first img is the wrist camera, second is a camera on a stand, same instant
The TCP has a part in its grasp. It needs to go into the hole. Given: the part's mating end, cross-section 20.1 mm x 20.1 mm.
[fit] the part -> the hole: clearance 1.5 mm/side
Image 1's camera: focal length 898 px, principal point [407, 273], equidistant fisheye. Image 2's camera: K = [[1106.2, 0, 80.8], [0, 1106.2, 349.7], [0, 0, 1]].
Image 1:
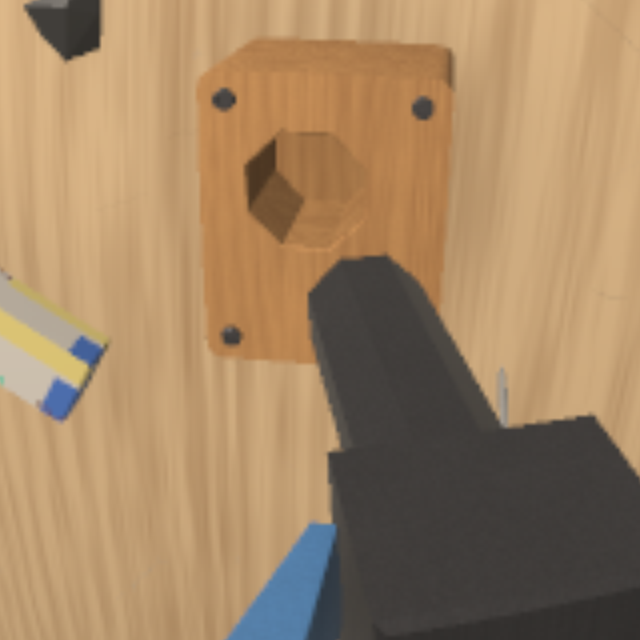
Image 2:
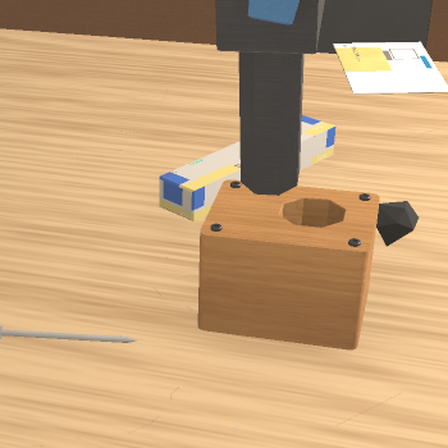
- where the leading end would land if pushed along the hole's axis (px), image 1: [374, 266]
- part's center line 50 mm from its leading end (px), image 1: [434, 475]
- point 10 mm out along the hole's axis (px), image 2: [314, 187]
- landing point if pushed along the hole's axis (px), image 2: [267, 224]
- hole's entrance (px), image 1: [305, 192]
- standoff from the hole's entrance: 19 mm
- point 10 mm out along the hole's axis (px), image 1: [296, 209]
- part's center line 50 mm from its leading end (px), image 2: [271, 58]

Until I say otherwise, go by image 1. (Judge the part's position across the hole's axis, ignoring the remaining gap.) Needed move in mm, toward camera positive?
10 mm
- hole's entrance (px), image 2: [312, 211]
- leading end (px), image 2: [270, 176]

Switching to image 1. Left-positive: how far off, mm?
-18 mm
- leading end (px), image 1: [364, 308]

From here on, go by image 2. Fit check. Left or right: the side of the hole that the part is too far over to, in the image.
Left

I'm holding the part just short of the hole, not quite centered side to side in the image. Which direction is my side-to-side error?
Leftward.
